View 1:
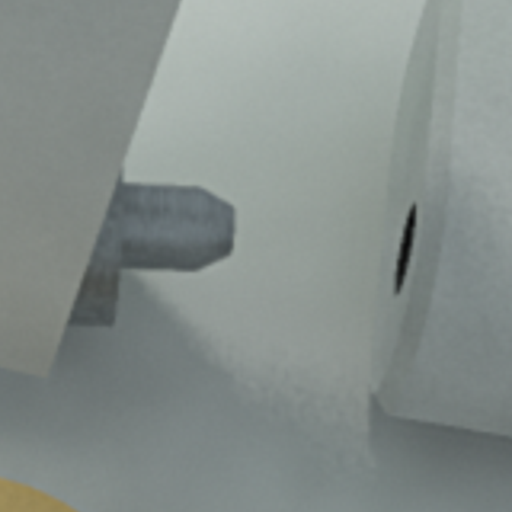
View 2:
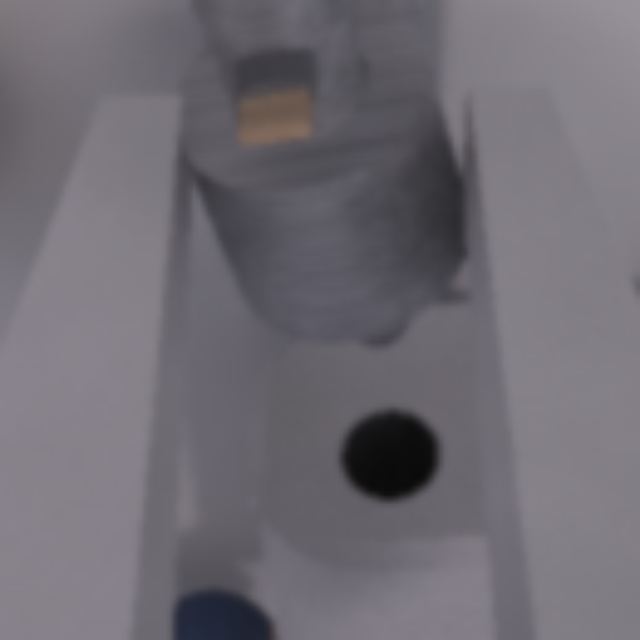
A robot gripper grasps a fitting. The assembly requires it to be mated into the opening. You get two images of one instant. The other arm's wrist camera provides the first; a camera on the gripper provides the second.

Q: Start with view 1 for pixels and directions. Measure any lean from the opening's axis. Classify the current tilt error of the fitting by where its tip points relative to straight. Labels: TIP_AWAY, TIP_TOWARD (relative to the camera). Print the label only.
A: TIP_AWAY
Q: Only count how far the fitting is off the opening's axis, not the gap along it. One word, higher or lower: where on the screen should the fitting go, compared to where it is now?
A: higher
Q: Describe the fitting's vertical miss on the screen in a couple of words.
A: Too far down
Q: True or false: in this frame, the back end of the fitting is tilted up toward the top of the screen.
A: False
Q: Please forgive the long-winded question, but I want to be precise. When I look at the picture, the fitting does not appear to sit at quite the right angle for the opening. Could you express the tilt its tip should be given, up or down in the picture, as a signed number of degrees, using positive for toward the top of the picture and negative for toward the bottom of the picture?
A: -7°
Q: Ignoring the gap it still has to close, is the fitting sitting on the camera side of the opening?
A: No
